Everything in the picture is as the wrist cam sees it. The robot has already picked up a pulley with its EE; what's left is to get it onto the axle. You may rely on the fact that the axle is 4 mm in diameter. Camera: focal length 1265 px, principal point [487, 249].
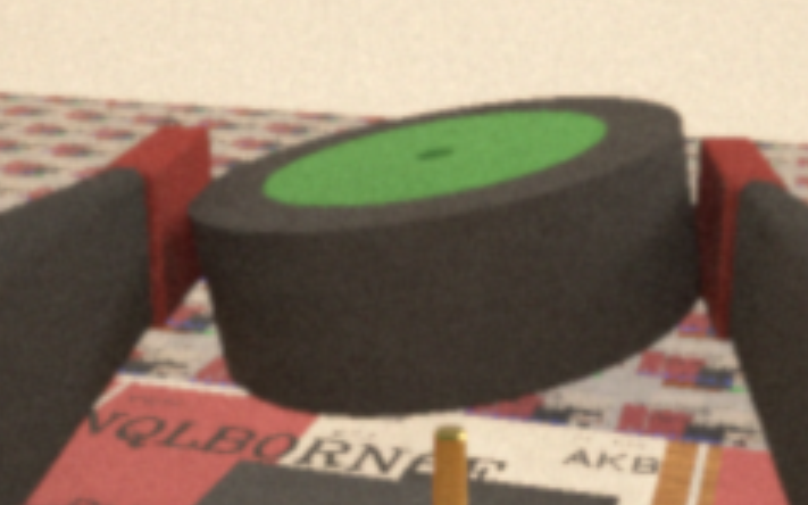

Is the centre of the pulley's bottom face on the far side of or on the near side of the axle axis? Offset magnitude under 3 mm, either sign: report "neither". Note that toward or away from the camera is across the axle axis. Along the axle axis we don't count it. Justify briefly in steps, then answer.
Lower end at [464, 316], axle at [450, 430]
Gap along the axis ≈ 13.8 mm
Pushed straight on, it lands at [463, 429]
Its miss has a component of 1.1 px to the far side
Scale that way ≈ 3.75 px/mm
Offset = 1.1 / 3.75 = 0.3 mm
Final answer: neither
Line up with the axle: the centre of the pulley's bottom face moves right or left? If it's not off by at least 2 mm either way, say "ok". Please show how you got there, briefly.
Lower end at [464, 316], axle at [450, 430]
Gap along the axis ≈ 13.8 mm
Pushed straight on, it lands at [463, 429]
Its miss has a component of 13.3 px right
Scale that way ≈ 8.68 px/mm
Offset = 13.3 / 8.68 = 1.5 mm
Final answer: ok
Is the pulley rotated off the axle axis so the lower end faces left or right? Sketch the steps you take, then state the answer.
Lower end at [464, 316]
10 mm back along its center line: [448, 232]
If it were straight, that would be at [465, 231]
The difference has a component of 16.2 px left
At about 9.1 px/mm, that's 16.2 / 9.1 = 1.8 mm
Its top leans asin(1.8 / 10) = 10° that way, so its lower end points right
Final answer: Right
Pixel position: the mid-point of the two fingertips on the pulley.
[452, 201]
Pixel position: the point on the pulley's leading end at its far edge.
[464, 249]
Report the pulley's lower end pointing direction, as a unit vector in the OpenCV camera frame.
[0.17, 0.94, 0.28]
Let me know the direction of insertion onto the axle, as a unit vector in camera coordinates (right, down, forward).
[-0.01, 0.96, 0.29]
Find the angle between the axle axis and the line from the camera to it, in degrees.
65°
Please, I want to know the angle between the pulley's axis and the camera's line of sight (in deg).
71°
